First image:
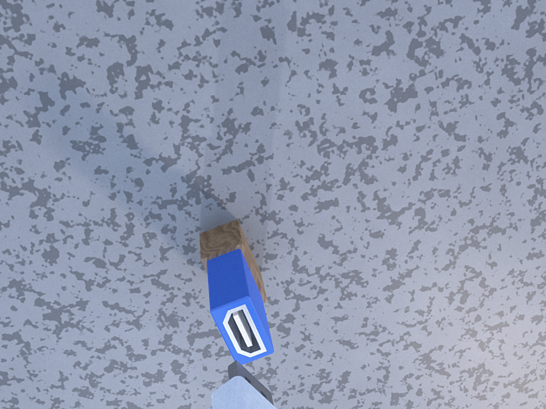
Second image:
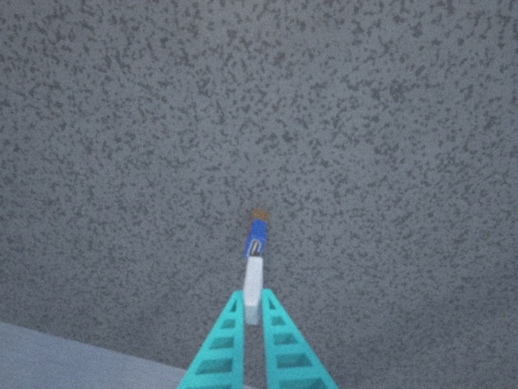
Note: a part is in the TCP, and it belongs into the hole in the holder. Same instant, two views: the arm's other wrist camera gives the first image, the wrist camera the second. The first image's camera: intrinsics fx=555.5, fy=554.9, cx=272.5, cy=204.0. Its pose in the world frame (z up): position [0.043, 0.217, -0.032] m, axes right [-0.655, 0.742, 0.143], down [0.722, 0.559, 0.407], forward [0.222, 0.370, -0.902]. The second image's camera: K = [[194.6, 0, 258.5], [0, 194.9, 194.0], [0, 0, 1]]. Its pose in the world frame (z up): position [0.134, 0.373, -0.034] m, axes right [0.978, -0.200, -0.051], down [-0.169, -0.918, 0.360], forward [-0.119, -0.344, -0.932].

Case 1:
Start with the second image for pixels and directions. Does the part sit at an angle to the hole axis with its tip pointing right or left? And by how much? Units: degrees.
right, 0.2°

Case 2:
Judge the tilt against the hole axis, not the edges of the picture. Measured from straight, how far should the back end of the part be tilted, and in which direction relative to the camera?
1.6°, toward the camera

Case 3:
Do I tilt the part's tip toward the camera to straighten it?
No.

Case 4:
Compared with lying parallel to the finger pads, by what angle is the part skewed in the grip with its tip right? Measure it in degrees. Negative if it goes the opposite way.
6.5

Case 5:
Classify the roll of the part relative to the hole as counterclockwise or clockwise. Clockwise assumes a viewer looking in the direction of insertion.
counterclockwise

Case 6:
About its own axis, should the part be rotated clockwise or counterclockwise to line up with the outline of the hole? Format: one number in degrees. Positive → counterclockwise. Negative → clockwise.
-18.0

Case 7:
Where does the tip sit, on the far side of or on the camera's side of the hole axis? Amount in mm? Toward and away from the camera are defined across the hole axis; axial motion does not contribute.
camera's side, 2.9 mm

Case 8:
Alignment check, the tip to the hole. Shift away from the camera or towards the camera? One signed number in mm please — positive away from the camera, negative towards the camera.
2.9
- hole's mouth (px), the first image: (243, 333)
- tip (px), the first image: (247, 380)
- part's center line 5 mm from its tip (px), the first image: (248, 394)
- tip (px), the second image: (256, 259)
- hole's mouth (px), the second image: (254, 248)
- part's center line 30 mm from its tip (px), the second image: (252, 298)
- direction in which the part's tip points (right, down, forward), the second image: [0.06, -0.39, 0.92]
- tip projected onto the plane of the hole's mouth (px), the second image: (257, 246)
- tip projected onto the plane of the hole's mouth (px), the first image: (241, 344)

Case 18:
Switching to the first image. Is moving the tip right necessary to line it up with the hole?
yes

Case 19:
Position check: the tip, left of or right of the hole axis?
left
